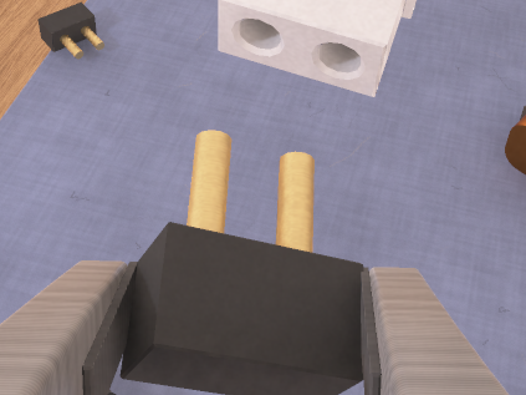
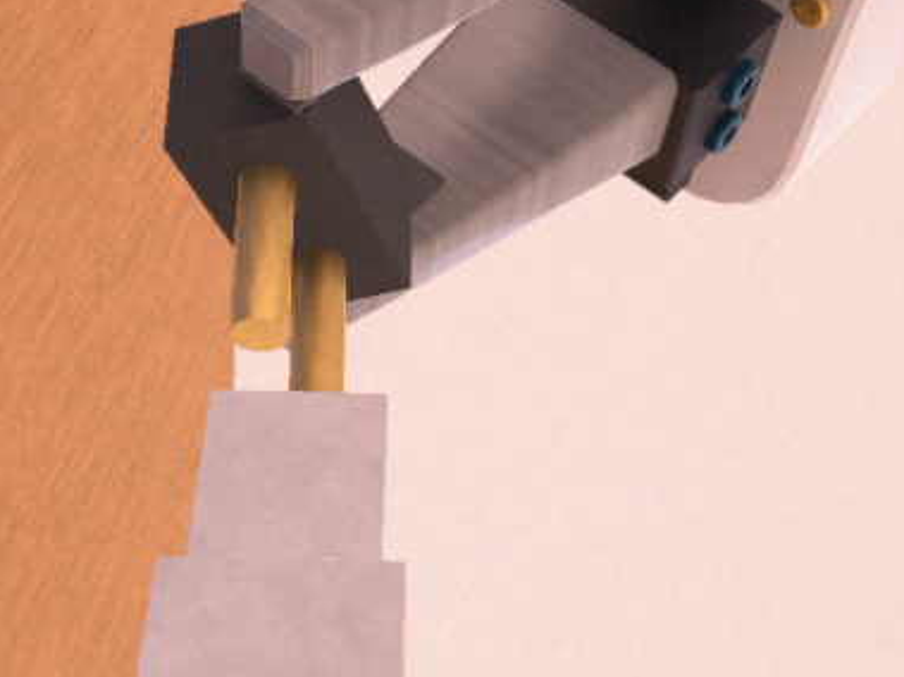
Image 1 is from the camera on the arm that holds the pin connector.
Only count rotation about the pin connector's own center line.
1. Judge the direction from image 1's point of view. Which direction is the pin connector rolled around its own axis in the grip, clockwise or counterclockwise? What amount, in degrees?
Clockwise, 24.5 degrees
